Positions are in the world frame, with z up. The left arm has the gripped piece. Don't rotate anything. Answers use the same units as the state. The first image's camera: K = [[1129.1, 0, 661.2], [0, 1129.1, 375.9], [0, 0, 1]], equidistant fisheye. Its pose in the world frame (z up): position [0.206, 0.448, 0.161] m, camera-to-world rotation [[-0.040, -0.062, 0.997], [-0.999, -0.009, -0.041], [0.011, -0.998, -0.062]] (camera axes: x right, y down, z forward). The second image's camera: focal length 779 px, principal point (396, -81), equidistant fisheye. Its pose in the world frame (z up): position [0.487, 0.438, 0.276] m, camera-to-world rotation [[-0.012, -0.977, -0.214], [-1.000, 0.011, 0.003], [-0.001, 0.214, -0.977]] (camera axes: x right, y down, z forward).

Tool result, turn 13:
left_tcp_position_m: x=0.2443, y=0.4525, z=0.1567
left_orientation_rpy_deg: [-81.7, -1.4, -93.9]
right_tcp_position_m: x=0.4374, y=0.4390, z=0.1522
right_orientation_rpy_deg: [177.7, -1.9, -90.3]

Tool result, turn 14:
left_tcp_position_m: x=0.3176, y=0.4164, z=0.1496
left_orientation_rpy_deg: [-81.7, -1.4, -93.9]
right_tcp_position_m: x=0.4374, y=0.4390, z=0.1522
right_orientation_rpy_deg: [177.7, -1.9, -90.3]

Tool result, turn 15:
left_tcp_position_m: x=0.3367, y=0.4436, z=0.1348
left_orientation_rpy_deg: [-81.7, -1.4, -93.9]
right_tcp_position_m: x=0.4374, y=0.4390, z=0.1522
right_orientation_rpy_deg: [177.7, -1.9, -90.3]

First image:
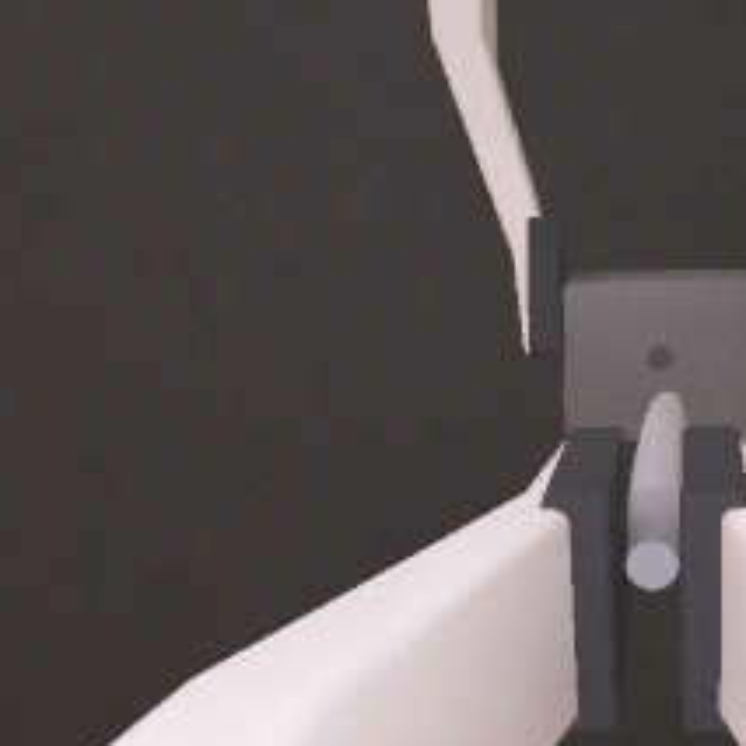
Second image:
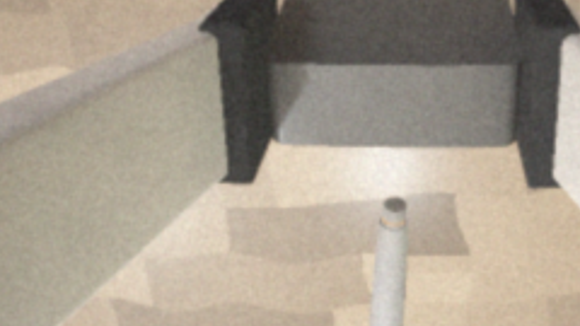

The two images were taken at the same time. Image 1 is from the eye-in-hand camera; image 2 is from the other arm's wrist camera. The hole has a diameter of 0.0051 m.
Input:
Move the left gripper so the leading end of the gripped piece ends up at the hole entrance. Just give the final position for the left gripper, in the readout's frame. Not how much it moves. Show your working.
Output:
Now at x=0.3367, y=0.4436, z=0.1348
Move by x=0.0274, y=0.0001, z=0.0070
x: 0.3367 + 0.0274 = 0.3641
y: 0.4436 + 0.0001 = 0.4437
z: 0.1348 + 0.0070 = 0.1418
Answer: x=0.3641, y=0.4437, z=0.1418
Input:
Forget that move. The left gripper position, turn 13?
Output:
x=0.2443, y=0.4525, z=0.1567
